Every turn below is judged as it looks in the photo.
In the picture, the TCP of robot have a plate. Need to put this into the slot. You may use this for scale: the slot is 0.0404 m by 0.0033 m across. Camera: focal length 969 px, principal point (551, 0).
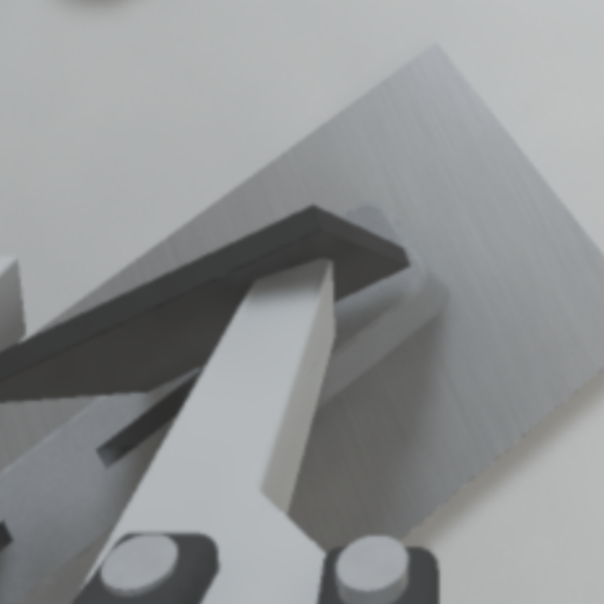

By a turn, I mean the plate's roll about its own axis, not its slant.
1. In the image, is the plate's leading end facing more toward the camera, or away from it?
Away
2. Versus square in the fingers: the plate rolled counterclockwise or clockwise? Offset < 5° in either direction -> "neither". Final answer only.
Counterclockwise
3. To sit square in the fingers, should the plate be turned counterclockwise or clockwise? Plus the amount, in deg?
Clockwise, 25°
